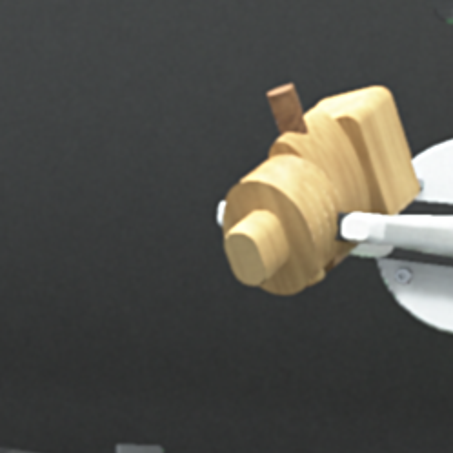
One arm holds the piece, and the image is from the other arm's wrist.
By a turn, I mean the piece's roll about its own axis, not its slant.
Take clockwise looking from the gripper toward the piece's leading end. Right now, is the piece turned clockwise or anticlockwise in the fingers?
Clockwise
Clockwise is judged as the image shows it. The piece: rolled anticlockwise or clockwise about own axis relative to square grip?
Anticlockwise
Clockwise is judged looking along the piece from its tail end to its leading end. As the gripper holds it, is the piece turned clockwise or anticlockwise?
Clockwise
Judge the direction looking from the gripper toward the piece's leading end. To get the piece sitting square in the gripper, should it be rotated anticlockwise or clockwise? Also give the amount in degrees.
15 degrees anticlockwise
